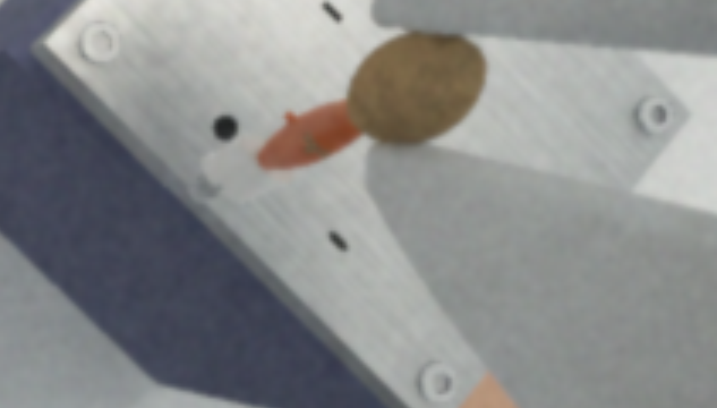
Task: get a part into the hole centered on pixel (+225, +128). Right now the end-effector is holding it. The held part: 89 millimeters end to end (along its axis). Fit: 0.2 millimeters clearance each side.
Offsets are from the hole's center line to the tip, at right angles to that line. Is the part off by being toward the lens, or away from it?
Toward the lens, 5 mm.
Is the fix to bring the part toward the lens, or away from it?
Away from the lens, 5 mm.
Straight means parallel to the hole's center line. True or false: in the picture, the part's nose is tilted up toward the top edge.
False
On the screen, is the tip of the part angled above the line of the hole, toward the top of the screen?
No
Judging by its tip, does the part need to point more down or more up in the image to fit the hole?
up
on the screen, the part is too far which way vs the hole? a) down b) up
a
